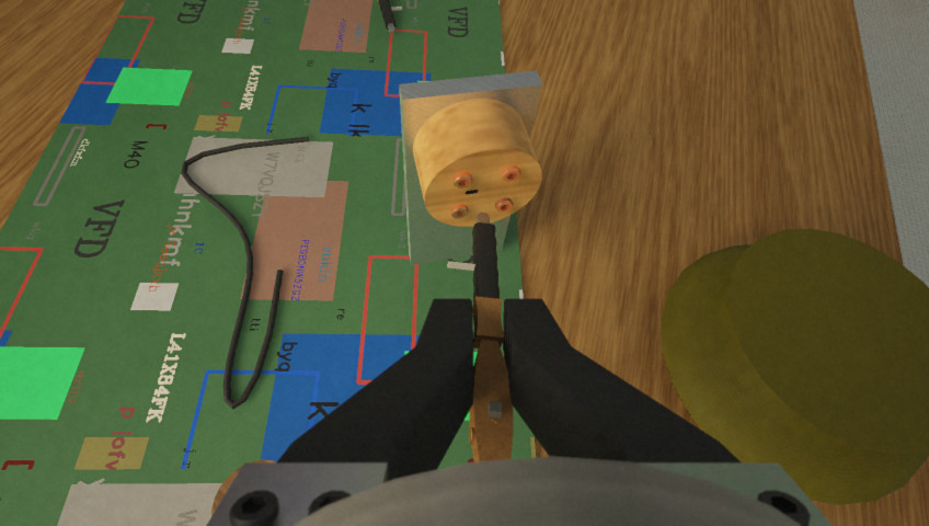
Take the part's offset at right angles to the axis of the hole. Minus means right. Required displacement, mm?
1 mm
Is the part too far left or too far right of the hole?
right
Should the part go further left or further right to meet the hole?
left
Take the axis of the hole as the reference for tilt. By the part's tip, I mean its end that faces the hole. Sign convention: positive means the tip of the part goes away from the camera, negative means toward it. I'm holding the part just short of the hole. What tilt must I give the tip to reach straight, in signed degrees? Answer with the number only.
-15.8
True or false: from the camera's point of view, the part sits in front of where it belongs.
True
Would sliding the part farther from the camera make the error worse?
No
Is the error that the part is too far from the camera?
No
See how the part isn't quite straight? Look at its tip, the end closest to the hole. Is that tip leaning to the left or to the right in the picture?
Right
